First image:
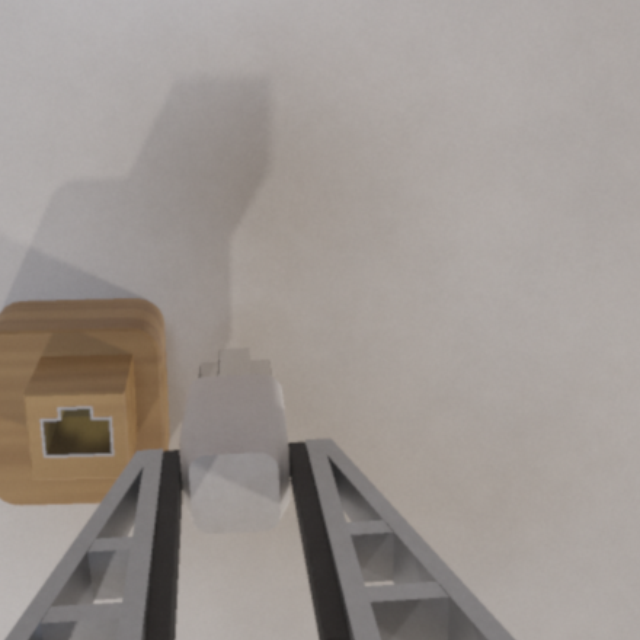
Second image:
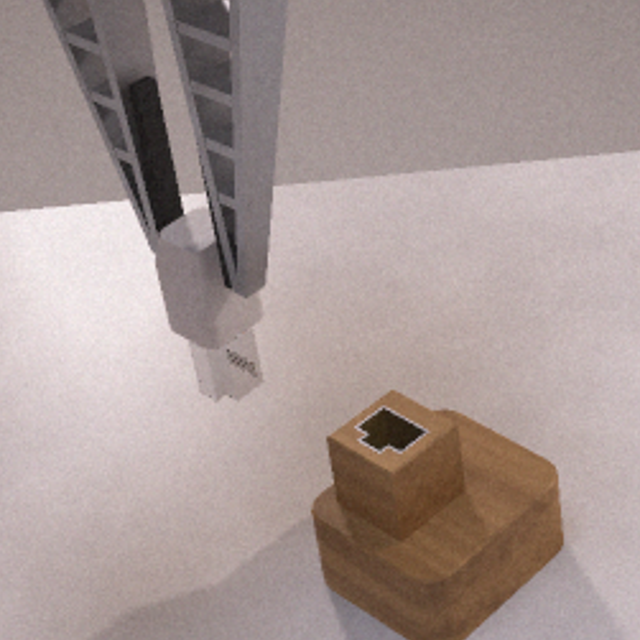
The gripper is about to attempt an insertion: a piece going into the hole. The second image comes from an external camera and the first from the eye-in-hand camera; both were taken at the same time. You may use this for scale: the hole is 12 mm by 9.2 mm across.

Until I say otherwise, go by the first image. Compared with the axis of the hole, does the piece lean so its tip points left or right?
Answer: Right
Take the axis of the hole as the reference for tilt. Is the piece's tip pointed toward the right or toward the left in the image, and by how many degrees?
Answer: Toward the right, 2°
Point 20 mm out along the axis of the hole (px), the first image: [58, 498]
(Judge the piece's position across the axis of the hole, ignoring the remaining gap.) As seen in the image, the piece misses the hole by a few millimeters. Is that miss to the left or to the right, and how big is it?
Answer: To the right, 26 mm
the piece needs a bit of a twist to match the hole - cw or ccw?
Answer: cw
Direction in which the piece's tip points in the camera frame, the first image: [0.02, -0.27, 0.96]
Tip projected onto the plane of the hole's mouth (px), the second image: [236, 412]
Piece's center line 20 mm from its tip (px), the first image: [235, 432]
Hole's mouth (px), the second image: [391, 429]
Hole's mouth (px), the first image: [77, 437]
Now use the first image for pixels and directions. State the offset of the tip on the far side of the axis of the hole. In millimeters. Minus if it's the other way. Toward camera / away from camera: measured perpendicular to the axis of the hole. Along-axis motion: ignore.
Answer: -19
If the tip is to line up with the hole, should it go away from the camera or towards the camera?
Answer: Away
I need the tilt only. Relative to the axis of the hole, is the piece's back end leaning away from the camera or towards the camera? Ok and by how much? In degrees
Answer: 1° towards
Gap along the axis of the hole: 8 mm
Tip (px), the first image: [236, 378]
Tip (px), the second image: [230, 381]
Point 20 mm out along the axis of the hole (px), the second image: [379, 347]
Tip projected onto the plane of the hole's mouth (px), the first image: [234, 359]
